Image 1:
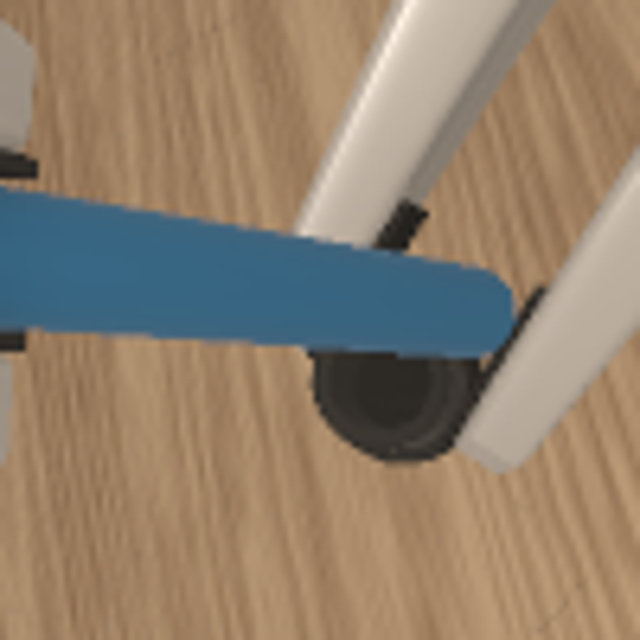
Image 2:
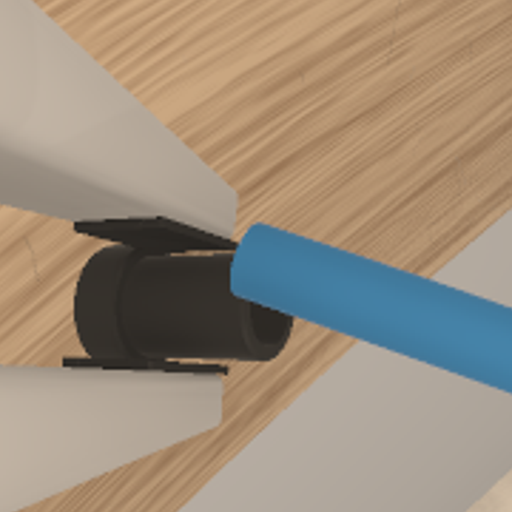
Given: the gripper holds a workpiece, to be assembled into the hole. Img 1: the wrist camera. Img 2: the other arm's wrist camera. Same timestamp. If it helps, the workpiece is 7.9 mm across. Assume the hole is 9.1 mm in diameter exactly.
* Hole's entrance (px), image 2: (270, 307)
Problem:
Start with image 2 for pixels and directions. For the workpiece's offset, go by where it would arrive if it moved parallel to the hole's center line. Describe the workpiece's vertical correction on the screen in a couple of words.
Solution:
Move it down
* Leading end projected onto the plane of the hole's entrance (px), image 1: (475, 314)
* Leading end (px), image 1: (473, 312)
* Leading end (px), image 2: (248, 259)
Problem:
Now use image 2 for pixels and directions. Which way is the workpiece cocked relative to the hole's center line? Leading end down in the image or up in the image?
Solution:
Up
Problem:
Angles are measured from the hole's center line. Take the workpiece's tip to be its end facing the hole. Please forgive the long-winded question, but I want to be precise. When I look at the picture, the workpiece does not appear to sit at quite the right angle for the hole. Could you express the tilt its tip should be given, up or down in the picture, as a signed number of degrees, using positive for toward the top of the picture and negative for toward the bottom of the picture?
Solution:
-17.6°
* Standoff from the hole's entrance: 0.002 m
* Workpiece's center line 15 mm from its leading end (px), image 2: (380, 304)
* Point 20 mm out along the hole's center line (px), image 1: (346, 373)
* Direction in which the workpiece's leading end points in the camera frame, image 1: [0.29, -0.04, 0.96]
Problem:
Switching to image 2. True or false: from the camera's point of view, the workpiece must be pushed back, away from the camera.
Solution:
True
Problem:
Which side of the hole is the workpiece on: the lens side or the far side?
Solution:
the lens side
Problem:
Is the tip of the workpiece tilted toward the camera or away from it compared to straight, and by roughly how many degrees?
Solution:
Toward the camera, 9.0°
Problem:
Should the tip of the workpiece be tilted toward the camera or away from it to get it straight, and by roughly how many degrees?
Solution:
Away from the camera, 9.0°
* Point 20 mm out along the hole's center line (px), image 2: (436, 310)
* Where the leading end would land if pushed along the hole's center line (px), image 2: (230, 259)
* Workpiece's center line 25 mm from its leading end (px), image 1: (336, 296)
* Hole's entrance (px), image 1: (379, 380)
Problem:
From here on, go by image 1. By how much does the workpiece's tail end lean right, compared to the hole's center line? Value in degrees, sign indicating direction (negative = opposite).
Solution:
-19.7
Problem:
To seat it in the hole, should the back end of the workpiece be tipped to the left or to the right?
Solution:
right
